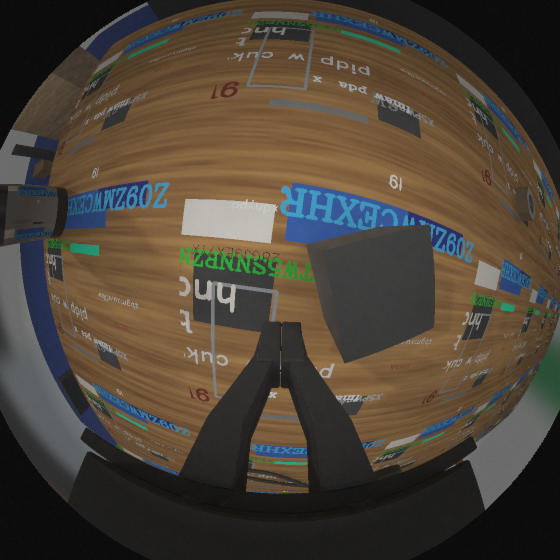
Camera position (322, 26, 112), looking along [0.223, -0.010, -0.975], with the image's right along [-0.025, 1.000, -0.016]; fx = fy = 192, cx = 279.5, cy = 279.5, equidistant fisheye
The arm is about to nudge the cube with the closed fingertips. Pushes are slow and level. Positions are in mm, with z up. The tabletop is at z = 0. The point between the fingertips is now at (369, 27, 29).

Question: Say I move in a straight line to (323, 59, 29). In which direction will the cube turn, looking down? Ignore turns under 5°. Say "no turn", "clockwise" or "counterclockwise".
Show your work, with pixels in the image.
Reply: The push goes from (281, 336) to (356, 243).
In the image, it goes mostly up.
The center of mass is at (368, 282). Projected to the push's height, it's at (372, 284).
The push's line passes left of the center of mass.
Pushing up, left of the center of mass, turns it clockwise.
Answer: clockwise
